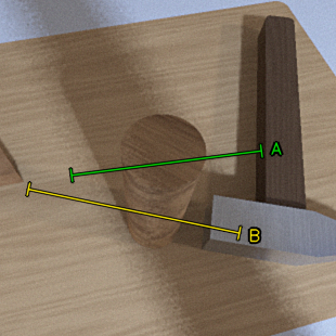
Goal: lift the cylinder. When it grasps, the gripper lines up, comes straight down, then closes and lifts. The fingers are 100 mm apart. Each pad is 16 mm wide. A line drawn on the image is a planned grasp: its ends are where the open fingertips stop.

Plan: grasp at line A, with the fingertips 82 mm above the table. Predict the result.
It's held firmly, and lifts cleanly.
